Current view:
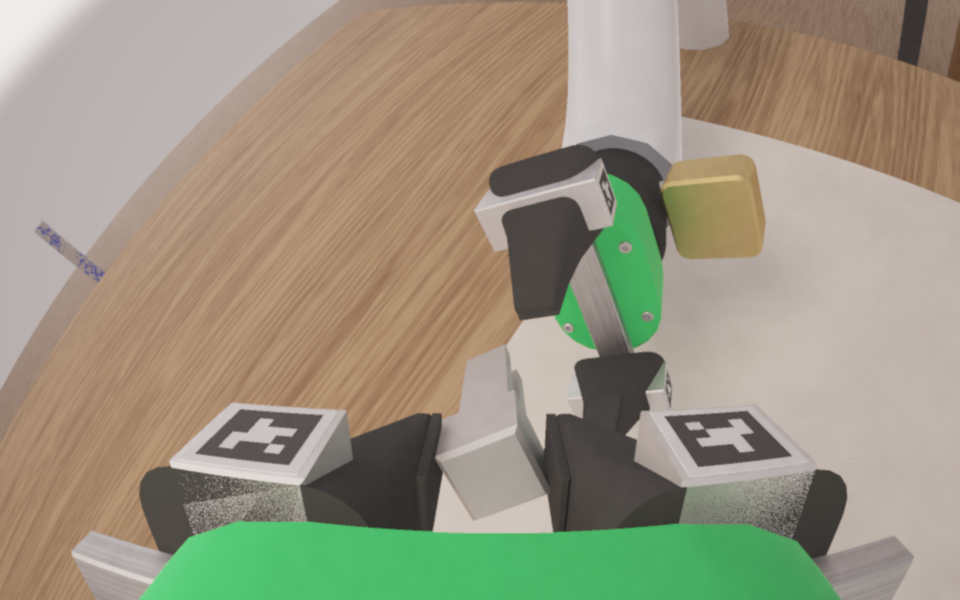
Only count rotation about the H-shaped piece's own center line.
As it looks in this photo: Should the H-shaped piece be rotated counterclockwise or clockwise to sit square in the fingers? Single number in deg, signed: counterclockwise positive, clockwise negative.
-25
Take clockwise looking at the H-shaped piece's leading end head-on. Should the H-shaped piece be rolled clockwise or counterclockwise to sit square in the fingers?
counterclockwise
